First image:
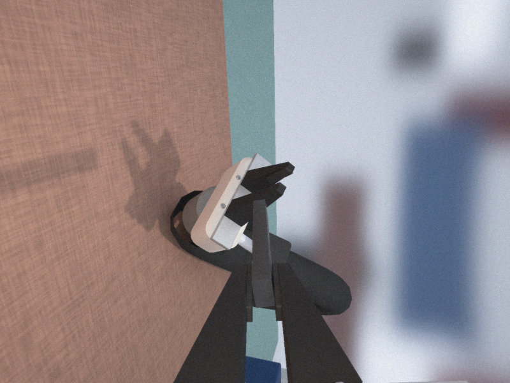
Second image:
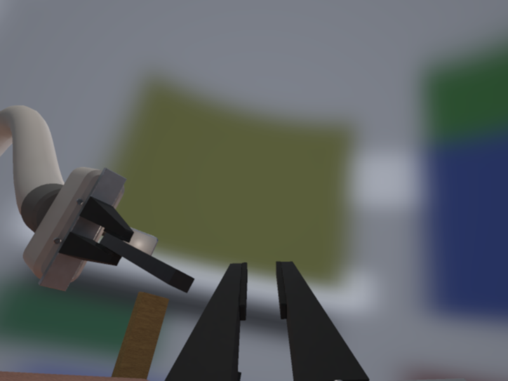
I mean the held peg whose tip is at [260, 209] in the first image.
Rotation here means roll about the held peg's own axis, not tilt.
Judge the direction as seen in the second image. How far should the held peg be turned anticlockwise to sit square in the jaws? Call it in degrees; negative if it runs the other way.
+6
